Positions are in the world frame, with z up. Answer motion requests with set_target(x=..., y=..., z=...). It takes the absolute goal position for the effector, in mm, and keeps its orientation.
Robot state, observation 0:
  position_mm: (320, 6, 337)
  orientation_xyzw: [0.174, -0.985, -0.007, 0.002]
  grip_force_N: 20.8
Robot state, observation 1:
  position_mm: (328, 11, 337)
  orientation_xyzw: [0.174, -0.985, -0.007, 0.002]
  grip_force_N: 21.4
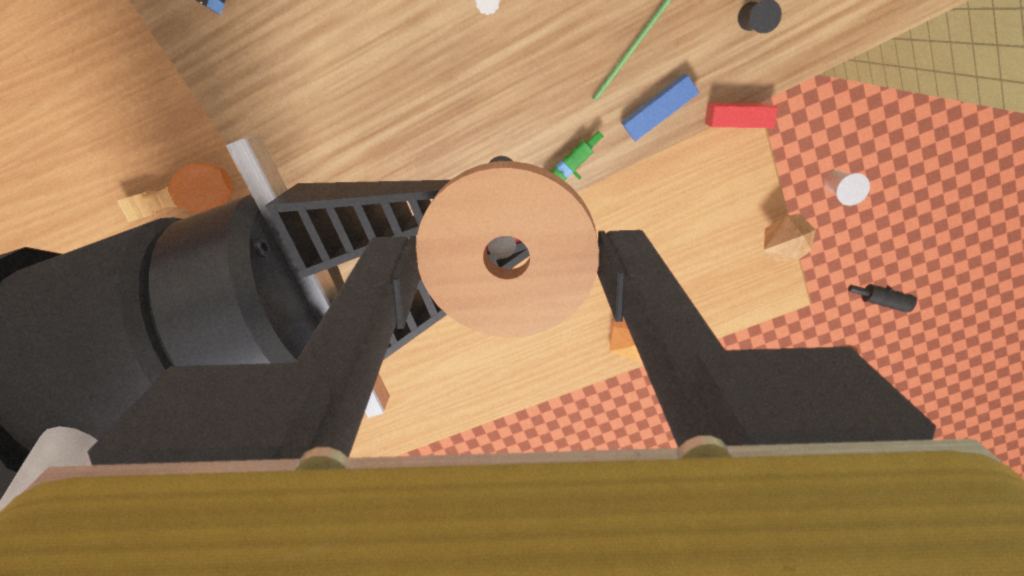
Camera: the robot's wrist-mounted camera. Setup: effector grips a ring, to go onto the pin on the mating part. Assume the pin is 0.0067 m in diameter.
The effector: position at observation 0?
(320, 6, 337)
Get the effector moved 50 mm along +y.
set_target(x=328, y=61, z=337)
